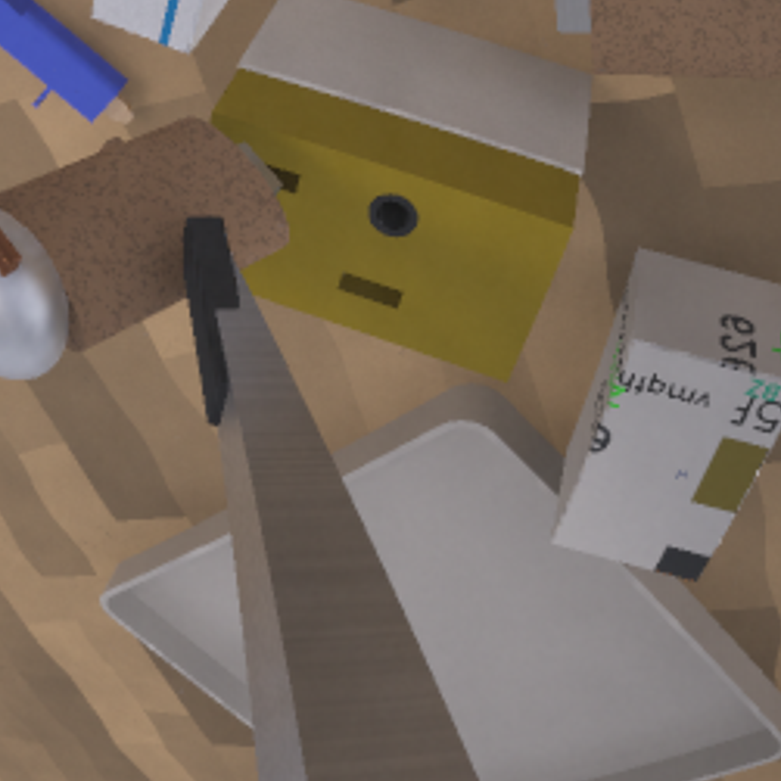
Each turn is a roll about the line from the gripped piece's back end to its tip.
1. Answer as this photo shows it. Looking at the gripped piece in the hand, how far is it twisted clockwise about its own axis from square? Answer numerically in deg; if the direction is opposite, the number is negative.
19.0
